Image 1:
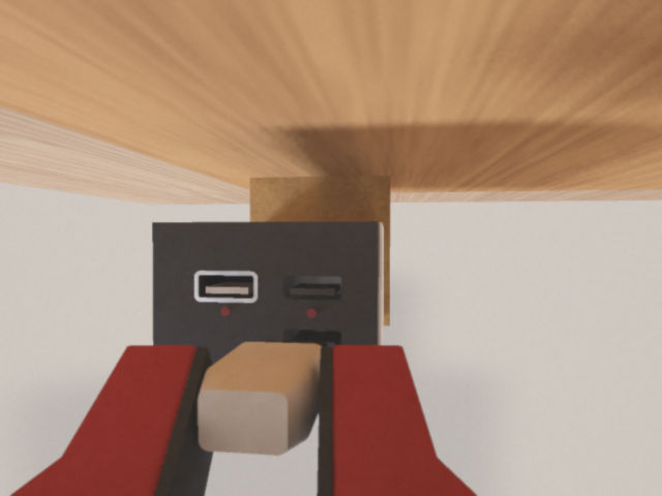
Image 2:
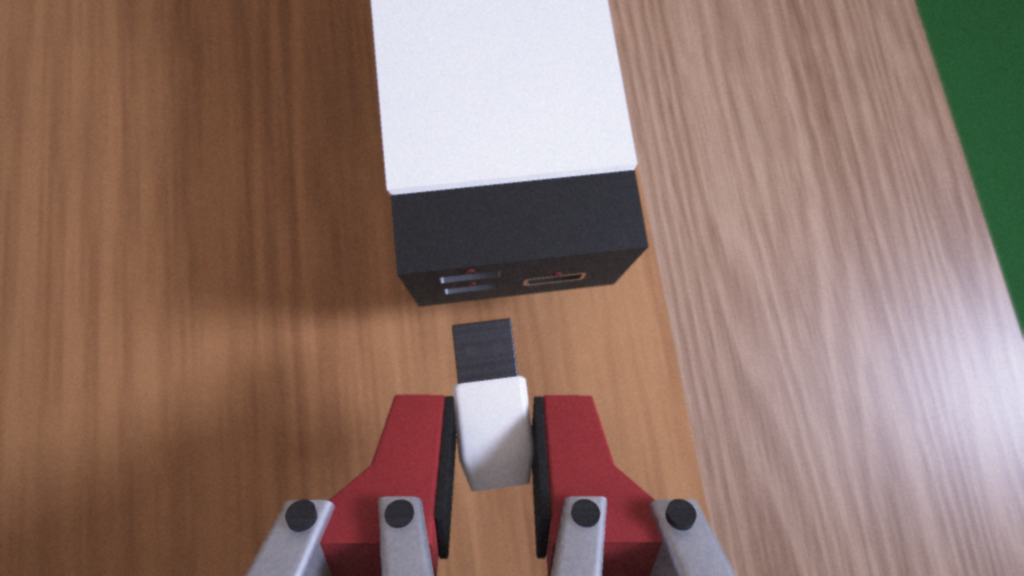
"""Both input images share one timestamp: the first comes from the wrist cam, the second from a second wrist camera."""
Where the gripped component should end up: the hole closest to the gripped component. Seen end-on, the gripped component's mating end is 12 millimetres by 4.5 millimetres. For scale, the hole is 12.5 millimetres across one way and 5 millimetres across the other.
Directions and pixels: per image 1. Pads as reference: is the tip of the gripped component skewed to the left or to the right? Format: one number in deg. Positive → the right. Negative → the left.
7
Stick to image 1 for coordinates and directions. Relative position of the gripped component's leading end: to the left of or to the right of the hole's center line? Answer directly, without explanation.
Left
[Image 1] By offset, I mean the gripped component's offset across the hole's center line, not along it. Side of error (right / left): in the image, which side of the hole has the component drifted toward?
Left
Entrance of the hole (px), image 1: (311,341)
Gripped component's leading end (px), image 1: (296,352)
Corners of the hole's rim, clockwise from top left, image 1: (282,328), (341,330), (341,354), (282,352)
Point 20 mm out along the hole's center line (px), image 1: (291,368)
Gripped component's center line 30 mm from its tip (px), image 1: (247,415)
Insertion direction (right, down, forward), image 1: [0.13, -0.02, 0.99]
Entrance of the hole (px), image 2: (470,277)
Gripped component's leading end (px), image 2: (481,323)
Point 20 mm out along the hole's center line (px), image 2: (481,373)
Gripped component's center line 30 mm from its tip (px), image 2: (499,474)
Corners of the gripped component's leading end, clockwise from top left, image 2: (451,324), (510,317), (510,321), (453,328)
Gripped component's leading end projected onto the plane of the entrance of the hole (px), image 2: (476,276)
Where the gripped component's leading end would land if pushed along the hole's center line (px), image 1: (306,341)
